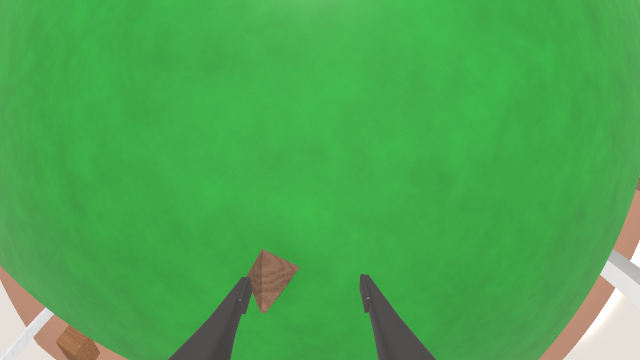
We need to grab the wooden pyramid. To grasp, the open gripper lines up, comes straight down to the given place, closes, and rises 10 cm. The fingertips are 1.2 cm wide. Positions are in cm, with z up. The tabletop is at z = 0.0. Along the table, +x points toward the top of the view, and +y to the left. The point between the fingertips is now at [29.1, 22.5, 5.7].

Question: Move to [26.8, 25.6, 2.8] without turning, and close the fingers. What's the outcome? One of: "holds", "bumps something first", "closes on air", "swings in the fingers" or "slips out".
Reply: slips out
